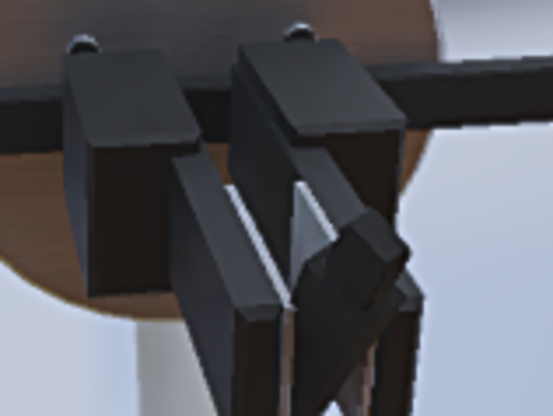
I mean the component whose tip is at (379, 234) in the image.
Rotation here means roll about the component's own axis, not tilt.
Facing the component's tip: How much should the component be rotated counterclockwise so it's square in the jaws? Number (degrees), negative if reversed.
-31
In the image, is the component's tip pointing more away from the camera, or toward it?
Toward
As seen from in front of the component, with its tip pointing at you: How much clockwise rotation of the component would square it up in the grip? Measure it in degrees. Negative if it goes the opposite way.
31
